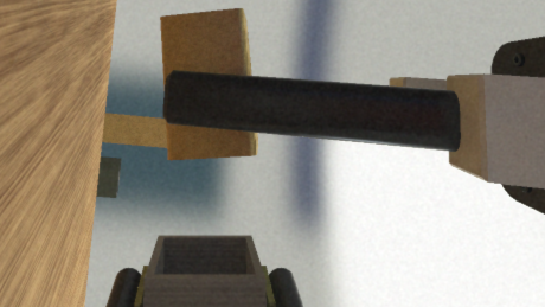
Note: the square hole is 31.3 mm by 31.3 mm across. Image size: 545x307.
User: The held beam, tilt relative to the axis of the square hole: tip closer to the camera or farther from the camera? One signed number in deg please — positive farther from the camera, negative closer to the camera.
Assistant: +1

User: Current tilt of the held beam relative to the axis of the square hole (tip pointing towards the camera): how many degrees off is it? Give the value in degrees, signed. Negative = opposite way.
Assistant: -1

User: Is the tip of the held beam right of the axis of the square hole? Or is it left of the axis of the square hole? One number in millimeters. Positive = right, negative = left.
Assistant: +4.2

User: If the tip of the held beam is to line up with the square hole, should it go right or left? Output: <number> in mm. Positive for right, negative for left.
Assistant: -4.2

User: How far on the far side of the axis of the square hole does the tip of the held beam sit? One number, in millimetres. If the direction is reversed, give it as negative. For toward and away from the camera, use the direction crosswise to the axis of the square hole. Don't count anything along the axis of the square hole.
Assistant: +0.3

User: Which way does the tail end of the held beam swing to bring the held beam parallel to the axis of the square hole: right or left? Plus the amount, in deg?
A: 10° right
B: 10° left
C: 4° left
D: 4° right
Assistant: D

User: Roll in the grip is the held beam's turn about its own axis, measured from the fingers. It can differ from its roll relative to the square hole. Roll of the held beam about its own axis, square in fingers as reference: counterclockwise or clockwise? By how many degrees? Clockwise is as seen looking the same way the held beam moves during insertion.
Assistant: 0°

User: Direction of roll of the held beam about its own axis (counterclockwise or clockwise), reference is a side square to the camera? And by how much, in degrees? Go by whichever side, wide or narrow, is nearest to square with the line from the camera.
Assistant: Clockwise, 8°

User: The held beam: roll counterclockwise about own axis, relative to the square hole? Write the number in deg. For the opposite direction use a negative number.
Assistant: -9
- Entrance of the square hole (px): [204, 254]
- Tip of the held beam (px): [216, 150]
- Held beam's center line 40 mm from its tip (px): [208, 41]
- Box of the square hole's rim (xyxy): [153, 237, 255, 274]
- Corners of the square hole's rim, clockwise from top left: [164, 237], [245, 237], [255, 274], [153, 274]
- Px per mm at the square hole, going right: 2.9
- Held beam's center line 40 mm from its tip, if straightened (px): [216, 41]
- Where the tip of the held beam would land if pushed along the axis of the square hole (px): [217, 253]
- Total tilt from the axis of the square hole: 4°
